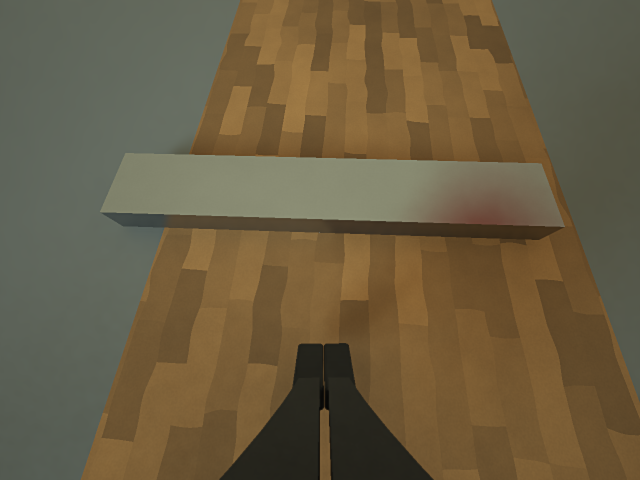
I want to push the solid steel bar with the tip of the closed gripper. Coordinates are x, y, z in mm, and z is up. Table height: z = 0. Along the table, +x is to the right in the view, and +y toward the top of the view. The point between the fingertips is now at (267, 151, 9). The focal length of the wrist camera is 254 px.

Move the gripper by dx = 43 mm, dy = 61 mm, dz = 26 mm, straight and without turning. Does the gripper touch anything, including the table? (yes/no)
no

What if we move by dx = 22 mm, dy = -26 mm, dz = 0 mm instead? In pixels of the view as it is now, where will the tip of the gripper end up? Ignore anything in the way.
(383, 430)

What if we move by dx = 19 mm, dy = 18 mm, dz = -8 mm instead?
(364, 309)
